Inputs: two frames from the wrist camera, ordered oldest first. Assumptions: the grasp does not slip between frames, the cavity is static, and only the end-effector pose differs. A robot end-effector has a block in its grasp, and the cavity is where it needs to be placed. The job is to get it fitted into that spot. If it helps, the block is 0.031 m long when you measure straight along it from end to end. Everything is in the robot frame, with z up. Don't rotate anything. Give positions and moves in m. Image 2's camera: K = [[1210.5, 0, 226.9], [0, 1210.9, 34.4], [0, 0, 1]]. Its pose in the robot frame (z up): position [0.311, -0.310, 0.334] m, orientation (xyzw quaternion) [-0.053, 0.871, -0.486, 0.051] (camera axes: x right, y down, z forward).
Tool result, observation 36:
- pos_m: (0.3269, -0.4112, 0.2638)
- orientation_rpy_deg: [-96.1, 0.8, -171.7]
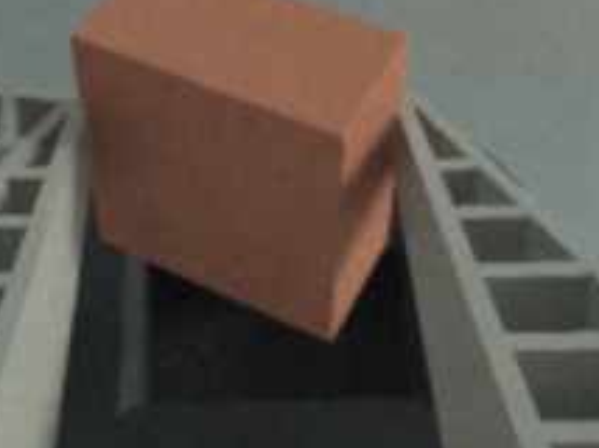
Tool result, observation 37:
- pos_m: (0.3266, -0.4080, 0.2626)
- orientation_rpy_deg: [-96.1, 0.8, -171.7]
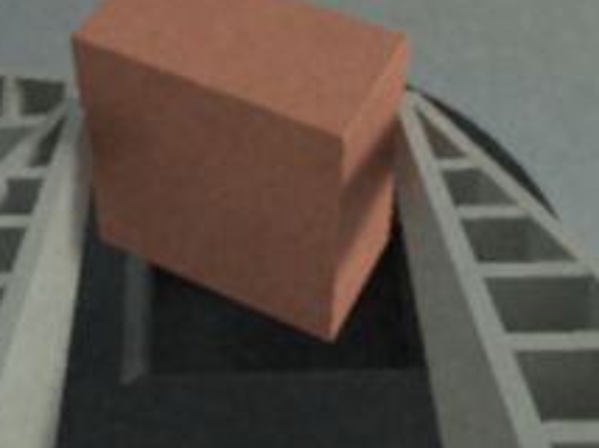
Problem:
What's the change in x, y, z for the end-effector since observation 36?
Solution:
(-0.0003, 0.0032, -0.0012)

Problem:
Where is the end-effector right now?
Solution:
(0.3266, -0.4080, 0.2626)

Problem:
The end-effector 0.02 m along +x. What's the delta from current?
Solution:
(0.0200, 0.0000, 0.0000)
